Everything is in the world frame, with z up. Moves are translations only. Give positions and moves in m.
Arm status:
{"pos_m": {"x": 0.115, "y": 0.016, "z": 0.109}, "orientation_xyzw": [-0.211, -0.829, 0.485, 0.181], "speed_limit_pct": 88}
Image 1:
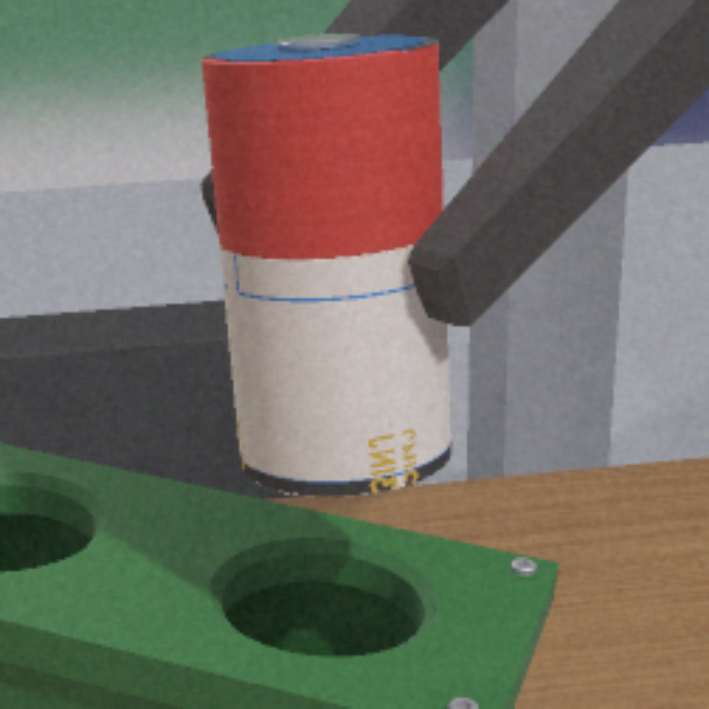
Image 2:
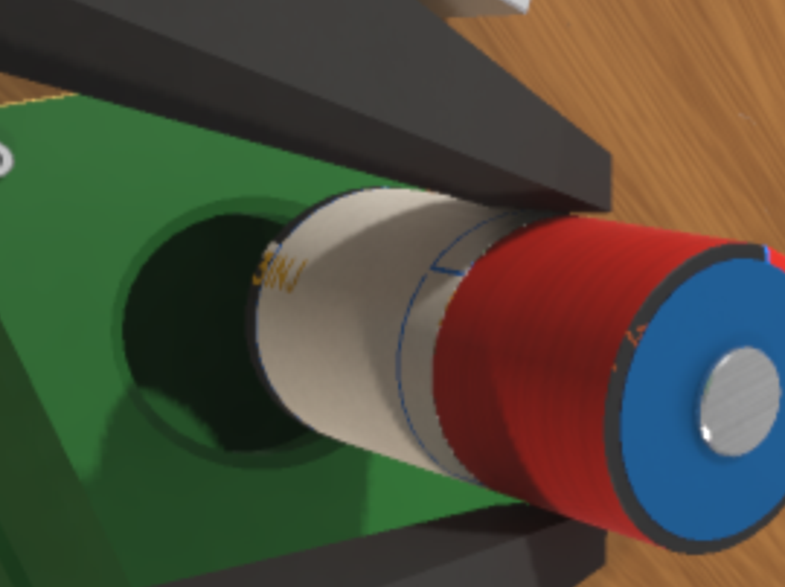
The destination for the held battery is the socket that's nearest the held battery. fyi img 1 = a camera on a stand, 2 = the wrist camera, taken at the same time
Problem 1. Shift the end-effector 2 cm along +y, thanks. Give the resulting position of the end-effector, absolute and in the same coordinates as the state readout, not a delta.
{"x": 0.115, "y": 0.036, "z": 0.109}
